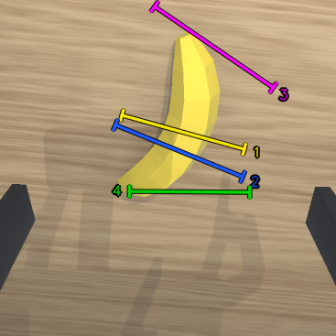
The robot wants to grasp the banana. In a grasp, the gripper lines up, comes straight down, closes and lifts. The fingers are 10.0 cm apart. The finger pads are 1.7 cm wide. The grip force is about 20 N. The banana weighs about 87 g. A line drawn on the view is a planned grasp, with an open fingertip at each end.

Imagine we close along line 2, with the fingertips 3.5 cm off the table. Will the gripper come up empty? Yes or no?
Yes
